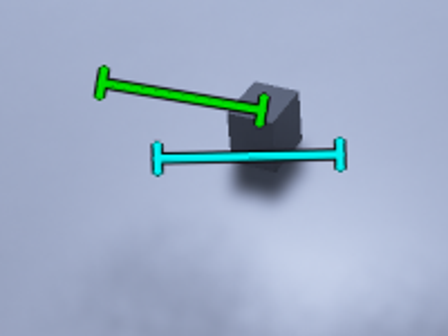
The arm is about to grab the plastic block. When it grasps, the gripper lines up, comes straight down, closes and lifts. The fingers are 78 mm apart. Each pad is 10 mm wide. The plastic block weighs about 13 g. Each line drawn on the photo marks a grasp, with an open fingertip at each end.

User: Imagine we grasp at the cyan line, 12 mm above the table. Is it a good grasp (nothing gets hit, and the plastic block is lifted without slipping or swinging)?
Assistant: No
